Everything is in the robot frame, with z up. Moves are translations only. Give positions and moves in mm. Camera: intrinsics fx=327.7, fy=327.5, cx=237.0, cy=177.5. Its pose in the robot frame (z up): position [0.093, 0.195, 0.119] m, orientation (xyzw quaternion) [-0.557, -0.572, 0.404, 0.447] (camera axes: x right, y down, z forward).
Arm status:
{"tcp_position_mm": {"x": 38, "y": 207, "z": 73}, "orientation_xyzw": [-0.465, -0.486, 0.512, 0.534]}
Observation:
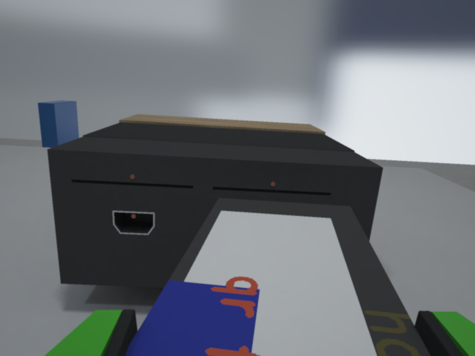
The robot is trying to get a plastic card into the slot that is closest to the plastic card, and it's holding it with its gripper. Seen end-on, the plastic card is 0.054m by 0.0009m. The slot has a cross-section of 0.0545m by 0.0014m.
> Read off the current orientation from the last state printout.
[-0.465, -0.486, 0.512, 0.534]

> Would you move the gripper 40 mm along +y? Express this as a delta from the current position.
{"x": 0, "y": 40, "z": 0}
